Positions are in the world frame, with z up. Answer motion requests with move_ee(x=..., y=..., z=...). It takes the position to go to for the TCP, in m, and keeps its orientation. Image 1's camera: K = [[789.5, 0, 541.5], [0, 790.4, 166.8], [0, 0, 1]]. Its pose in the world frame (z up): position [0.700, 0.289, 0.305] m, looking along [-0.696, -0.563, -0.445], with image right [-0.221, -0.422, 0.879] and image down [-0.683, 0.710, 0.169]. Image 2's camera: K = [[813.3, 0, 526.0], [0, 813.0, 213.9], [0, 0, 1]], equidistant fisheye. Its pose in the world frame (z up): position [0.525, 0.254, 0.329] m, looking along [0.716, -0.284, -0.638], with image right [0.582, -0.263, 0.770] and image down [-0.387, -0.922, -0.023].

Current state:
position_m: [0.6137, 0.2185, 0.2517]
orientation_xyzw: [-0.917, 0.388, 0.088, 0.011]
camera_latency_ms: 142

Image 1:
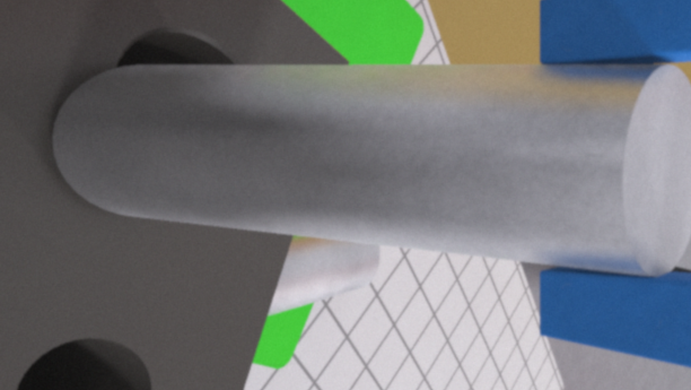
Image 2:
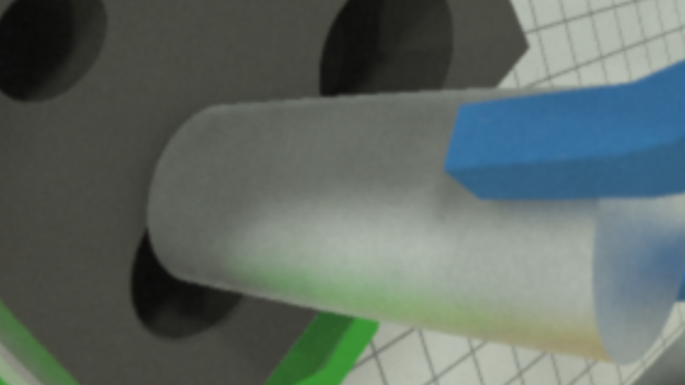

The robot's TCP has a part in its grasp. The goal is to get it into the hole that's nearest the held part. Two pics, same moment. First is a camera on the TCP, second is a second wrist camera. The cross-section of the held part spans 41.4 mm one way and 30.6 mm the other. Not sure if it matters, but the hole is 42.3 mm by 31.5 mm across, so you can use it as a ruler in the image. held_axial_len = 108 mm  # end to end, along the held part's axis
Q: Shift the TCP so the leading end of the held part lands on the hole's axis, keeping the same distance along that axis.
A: move_ee(x=0.6084, y=0.2043, z=0.2501)

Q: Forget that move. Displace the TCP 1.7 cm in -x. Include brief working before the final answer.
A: Now at [0.6137, 0.2185, 0.2517]
Move by [-0.0170, 0.0000, 0.0000]
x: 0.6137 - 0.0170 = 0.5967
y: 0.2185 + 0.0000 = 0.2185
z: 0.2517 + 0.0000 = 0.2517
=> move_ee(x=0.5967, y=0.2185, z=0.2517)
